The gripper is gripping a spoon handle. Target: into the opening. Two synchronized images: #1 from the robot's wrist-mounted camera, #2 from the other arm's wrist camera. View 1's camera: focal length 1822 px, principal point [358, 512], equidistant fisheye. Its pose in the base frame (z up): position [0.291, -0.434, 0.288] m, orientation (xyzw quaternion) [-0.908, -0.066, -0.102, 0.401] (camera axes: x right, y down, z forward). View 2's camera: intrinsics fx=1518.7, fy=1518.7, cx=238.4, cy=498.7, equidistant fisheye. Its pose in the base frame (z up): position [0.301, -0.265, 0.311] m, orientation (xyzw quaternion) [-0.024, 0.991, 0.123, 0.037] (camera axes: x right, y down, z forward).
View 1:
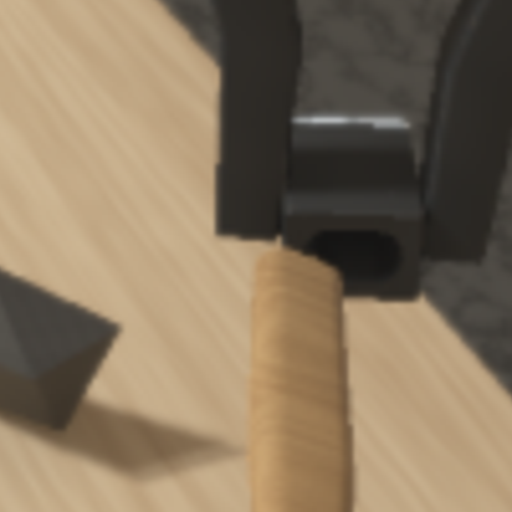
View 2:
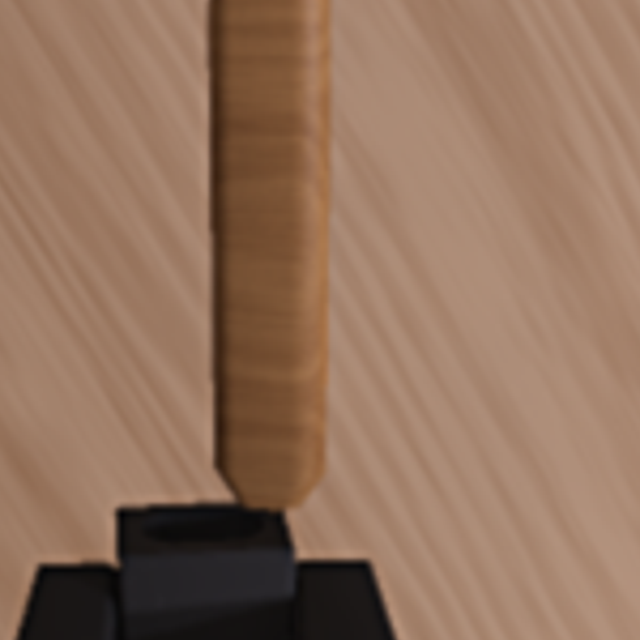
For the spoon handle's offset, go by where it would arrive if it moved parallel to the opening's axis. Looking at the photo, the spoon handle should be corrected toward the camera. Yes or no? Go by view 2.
Yes
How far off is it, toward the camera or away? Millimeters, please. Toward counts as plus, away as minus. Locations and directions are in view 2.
-1.6 mm
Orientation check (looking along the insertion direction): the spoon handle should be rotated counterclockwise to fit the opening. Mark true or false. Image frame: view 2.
True
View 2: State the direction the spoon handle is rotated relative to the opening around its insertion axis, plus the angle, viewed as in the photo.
clockwise, 20.6°
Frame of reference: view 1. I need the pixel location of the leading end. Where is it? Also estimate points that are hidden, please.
[297, 267]
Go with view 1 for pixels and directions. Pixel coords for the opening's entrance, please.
[353, 256]
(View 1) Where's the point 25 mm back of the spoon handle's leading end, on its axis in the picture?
[299, 349]
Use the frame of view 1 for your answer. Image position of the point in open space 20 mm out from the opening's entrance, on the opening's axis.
[358, 319]
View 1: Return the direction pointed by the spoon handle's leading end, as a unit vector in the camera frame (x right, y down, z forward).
[-0.04, -0.54, 0.84]
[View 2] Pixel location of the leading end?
[269, 501]
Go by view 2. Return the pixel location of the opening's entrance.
[202, 525]
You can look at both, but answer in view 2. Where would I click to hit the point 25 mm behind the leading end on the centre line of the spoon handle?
[269, 290]
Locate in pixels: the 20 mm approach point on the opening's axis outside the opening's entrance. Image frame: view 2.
[199, 359]
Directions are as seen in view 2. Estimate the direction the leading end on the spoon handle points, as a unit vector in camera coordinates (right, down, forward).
[0.01, 0.91, 0.41]
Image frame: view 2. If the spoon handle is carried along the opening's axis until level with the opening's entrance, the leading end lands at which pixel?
[269, 519]
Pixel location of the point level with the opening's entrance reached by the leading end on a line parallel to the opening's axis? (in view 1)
[297, 260]
